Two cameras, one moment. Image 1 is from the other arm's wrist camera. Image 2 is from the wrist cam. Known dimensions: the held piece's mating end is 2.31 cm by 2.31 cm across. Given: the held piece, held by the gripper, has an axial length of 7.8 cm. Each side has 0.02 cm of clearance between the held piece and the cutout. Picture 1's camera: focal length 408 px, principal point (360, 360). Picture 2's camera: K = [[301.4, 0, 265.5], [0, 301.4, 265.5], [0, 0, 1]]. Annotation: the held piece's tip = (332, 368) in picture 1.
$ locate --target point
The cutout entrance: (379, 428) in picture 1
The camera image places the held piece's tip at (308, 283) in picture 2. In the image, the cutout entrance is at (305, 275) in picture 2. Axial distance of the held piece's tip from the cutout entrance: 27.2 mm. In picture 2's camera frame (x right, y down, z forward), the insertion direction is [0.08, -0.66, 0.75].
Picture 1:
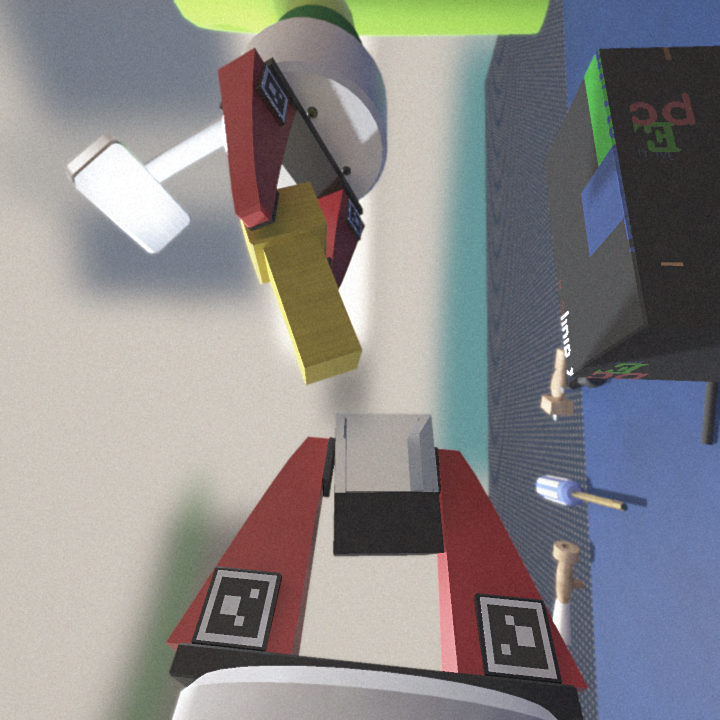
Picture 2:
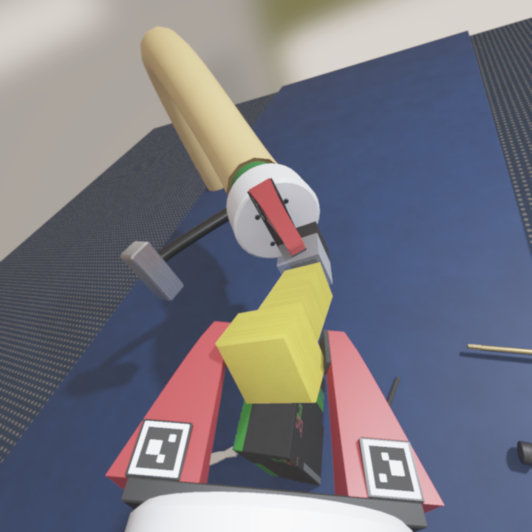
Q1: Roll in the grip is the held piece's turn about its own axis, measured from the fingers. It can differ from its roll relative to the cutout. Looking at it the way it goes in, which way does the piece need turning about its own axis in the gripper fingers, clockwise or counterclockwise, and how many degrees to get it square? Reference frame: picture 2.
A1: 28° clockwise
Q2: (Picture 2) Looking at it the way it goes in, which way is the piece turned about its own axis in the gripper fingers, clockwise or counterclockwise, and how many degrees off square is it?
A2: 28° counterclockwise
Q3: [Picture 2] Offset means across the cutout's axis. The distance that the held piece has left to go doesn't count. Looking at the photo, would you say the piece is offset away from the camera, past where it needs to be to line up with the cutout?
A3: No
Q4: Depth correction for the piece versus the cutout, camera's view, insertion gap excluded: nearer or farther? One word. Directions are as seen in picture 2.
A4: farther
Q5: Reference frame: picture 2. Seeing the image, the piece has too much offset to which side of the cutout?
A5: The right
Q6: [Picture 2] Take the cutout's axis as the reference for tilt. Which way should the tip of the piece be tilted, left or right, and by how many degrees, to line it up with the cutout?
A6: Left, 14 degrees
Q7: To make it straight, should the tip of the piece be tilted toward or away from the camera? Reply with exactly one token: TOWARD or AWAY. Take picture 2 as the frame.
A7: TOWARD
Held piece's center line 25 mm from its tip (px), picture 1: (313, 314)
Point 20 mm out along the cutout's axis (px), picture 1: (377, 377)
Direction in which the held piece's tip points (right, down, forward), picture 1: [0.35, 0.89, -0.28]
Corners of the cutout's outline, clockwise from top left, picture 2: (283, 268), (315, 259), (326, 282), (296, 290)
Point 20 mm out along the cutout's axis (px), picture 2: (305, 295)
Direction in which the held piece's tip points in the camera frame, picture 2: [0.35, -0.41, 0.84]
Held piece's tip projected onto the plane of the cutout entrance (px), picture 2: (307, 255)
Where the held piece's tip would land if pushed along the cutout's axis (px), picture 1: (331, 434)
